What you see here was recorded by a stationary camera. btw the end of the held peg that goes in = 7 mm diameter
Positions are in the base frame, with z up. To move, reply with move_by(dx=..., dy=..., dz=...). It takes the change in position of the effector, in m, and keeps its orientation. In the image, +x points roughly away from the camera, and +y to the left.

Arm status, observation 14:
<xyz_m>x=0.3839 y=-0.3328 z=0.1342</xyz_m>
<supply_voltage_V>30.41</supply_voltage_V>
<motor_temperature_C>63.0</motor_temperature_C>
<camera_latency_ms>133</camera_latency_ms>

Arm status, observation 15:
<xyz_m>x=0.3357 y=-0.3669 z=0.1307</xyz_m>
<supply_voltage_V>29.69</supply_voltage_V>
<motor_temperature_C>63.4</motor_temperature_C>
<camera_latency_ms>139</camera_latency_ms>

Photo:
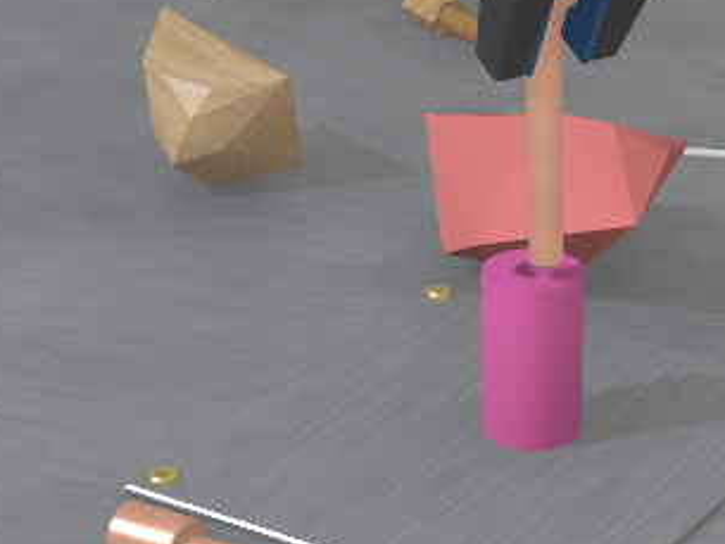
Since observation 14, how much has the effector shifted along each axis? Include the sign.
x=-0.0482 y=-0.0341 z=-0.0035
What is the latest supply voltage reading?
29.69 V
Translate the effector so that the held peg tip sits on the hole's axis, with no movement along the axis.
move_by(dx=0.0038, dy=0.0028, dz=0.0000)
